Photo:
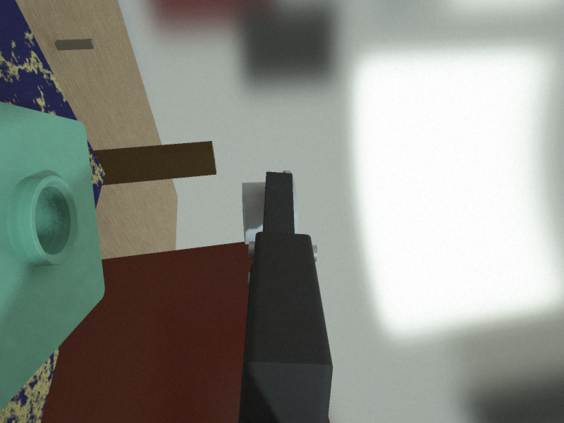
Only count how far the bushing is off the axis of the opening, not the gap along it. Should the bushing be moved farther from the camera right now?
Yes
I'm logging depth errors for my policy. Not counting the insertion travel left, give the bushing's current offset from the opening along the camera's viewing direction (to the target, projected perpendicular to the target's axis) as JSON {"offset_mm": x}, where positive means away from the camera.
{"offset_mm": -1.6}
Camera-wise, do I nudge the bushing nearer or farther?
farther
